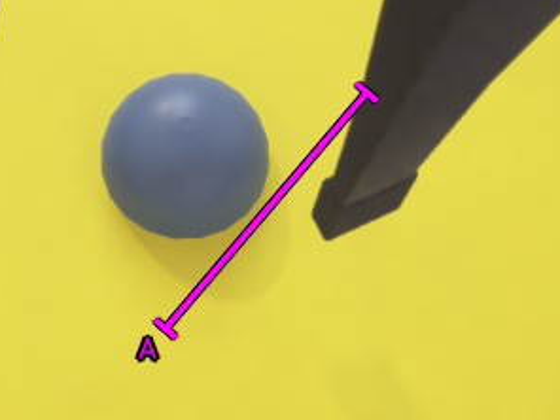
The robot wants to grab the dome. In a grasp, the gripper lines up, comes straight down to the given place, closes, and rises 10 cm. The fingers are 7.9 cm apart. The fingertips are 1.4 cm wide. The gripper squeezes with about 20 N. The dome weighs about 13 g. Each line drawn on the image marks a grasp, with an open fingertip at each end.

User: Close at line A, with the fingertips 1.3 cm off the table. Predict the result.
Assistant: The fingers miss it, and close on air.
